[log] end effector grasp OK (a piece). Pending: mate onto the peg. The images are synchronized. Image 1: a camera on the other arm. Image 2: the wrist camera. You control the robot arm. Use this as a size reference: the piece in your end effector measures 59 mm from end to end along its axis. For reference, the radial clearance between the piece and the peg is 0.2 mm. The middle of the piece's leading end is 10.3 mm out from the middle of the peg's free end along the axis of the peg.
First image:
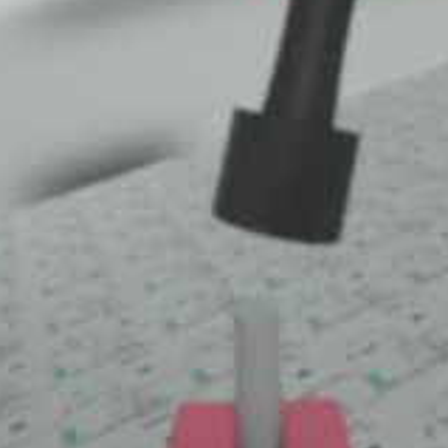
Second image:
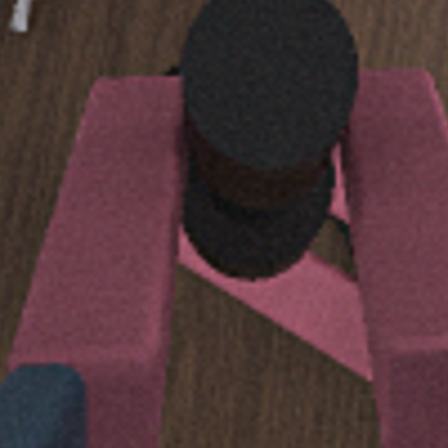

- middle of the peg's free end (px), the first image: (257, 307)
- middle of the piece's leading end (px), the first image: (275, 226)
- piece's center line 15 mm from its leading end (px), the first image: (298, 114)
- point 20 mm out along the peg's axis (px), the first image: (255, 159)
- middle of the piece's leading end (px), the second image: (251, 192)
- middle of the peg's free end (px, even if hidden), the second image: (245, 205)
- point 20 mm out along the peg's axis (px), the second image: (264, 240)
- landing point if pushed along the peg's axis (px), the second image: (242, 178)
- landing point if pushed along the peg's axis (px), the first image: (275, 301)
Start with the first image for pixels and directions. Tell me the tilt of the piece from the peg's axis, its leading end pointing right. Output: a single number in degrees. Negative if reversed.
-12.7
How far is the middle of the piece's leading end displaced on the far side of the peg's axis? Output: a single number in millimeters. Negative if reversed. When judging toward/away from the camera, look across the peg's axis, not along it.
1.7
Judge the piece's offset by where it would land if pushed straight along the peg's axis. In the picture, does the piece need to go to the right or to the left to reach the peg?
It needs to go to the left.
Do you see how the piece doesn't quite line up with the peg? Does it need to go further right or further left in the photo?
It needs to go further left.
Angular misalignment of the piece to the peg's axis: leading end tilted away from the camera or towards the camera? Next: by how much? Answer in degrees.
12.4° towards
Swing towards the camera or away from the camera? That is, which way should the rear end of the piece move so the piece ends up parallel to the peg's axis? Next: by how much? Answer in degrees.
12.4° towards
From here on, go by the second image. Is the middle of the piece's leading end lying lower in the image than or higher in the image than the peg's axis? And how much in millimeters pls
3.0 mm higher
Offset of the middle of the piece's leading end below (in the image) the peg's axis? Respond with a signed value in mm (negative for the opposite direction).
-3.0
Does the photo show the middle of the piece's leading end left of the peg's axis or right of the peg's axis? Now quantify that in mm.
0.3 mm left
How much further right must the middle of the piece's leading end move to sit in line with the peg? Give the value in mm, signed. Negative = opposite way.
0.3
